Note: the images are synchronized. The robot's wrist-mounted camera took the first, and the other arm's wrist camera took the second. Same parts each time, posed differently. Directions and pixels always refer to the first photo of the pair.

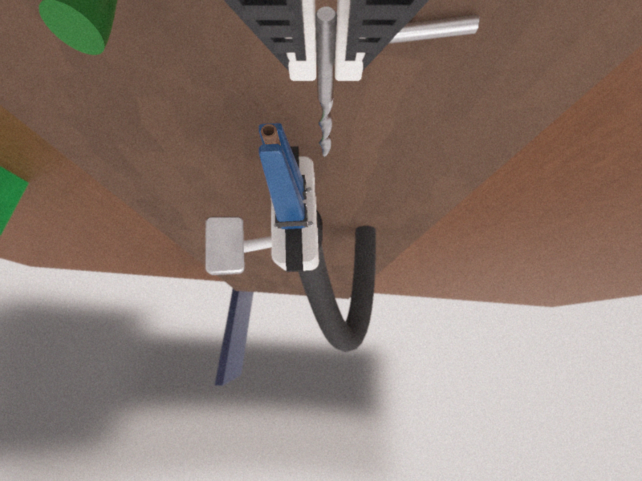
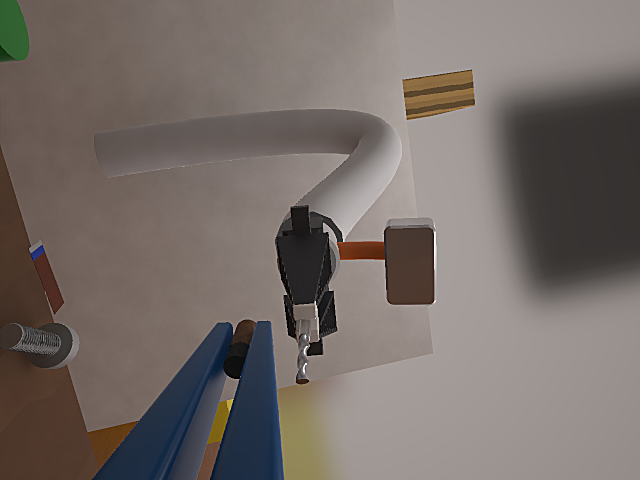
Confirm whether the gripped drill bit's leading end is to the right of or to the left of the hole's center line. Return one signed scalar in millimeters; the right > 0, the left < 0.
26
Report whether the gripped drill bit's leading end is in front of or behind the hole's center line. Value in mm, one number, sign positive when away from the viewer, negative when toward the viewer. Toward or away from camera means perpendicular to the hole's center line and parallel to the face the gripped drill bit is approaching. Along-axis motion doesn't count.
-22
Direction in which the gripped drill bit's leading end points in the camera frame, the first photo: [0.01, 0.21, 0.98]

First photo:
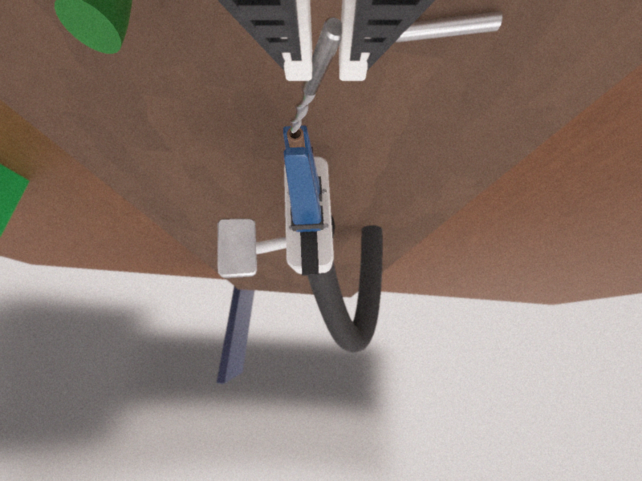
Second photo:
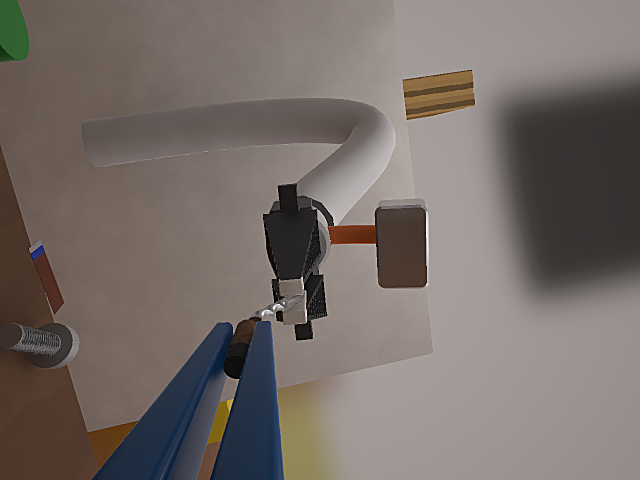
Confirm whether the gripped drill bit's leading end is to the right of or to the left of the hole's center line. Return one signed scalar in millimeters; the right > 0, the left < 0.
0
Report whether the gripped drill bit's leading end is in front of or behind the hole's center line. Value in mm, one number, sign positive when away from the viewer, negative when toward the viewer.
-2
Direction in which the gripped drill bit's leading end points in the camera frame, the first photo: [-0.26, -0.02, 0.96]
